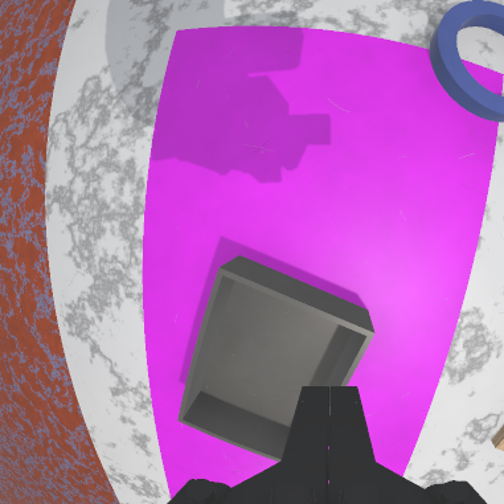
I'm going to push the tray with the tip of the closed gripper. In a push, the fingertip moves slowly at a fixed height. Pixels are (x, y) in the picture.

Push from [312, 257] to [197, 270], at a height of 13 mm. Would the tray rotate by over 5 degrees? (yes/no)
yes
